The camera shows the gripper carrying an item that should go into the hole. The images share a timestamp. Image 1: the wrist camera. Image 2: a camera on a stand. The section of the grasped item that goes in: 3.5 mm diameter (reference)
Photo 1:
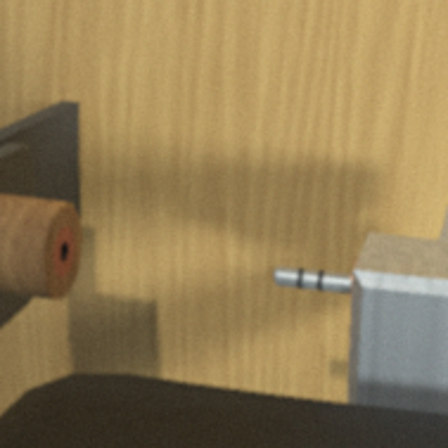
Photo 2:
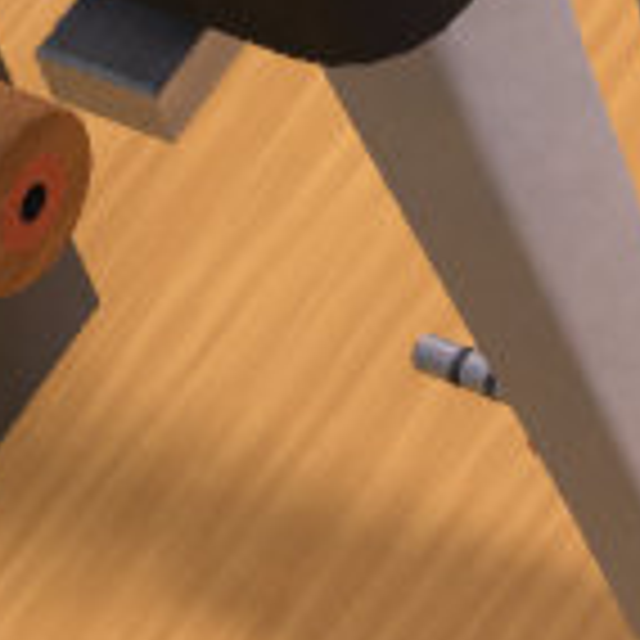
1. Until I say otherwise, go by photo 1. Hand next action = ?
It's lined up and straight, so slide it straight in.
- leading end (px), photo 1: (275, 275)
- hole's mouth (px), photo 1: (64, 251)
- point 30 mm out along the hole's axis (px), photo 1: (219, 271)
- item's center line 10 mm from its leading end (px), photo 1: (331, 281)
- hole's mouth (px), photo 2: (32, 202)
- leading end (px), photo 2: (419, 349)
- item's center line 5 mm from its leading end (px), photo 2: (468, 368)
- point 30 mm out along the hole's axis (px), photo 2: (319, 312)
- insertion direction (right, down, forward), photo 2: [-0.90, -0.29, 0.33]
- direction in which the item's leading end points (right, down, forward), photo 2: [-0.90, -0.29, 0.33]
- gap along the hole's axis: 4.0 cm
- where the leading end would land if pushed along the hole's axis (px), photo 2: (36, 203)
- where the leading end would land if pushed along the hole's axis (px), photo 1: (65, 249)
